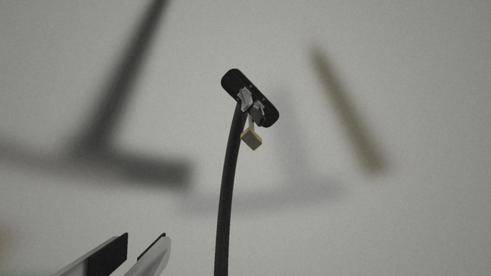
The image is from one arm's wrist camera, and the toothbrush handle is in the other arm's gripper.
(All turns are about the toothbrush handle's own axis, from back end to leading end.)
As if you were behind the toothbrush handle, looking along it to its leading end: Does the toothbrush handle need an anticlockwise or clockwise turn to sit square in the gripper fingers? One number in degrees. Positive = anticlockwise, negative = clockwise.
+24
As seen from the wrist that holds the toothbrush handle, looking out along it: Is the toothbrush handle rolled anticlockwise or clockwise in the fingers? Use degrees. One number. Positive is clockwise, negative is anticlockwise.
+24
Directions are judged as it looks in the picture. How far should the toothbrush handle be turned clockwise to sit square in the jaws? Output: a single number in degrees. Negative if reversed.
+24
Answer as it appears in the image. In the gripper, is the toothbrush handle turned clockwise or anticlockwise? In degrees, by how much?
anticlockwise, 24°
